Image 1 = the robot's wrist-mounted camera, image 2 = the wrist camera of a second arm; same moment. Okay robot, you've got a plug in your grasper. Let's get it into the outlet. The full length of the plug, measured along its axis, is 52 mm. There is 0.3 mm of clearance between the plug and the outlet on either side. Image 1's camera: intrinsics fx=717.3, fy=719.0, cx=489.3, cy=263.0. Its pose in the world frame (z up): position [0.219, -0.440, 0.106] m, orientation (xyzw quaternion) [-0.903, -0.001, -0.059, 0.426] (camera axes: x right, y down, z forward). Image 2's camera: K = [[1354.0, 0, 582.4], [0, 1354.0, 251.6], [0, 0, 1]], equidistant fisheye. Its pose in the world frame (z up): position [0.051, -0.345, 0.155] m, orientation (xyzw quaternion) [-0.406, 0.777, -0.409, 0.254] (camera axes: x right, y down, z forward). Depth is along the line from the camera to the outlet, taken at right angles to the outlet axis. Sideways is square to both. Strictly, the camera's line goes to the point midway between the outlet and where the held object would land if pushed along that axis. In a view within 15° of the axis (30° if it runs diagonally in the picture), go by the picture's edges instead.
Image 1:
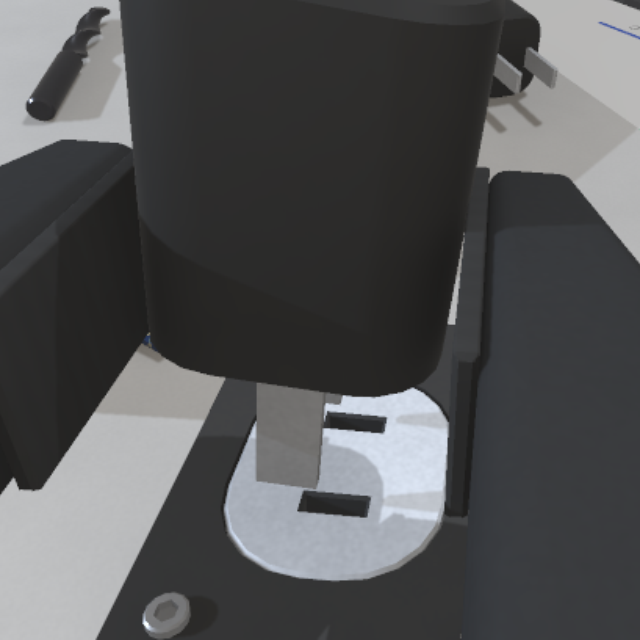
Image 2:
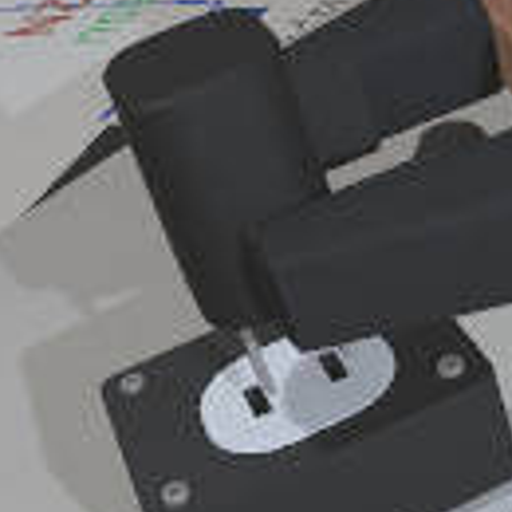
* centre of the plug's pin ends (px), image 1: (302, 437)
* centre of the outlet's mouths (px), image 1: (345, 460)
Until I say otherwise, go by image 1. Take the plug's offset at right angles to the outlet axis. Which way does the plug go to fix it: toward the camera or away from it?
Away from the camera, 1.0 mm.
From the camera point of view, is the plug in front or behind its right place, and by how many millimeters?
In front, 1.0 mm
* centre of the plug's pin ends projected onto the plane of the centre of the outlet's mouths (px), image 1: (303, 470)
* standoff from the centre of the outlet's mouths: 0.53 cm
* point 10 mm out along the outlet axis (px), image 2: (275, 332)
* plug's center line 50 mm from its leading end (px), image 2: (190, 63)
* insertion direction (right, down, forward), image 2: [0.17, 0.80, 0.58]
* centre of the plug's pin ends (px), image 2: (306, 366)
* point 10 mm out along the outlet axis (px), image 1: (345, 398)
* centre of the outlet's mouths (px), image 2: (295, 383)
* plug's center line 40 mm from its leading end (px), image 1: (321, 100)
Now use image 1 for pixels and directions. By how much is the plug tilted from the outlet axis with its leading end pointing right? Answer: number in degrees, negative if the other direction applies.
-4
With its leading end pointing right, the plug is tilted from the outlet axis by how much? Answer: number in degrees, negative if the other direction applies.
-4
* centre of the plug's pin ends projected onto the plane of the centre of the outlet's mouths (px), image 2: (316, 393)
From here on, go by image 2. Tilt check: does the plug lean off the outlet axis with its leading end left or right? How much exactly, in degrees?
right, 1°
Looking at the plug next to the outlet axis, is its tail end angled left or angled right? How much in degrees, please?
left, 1°
